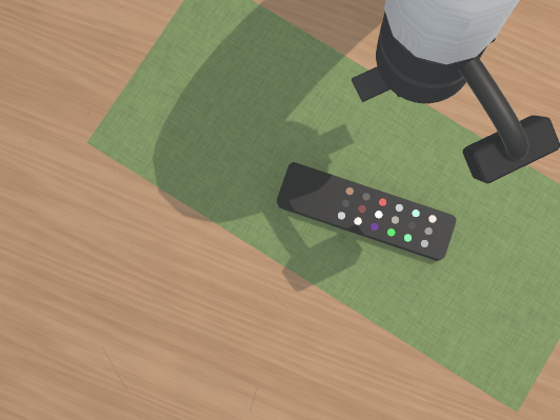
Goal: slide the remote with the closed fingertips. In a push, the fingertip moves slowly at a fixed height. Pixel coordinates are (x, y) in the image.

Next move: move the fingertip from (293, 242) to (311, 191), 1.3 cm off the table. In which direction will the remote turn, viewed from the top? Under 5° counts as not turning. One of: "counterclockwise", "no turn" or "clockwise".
clockwise
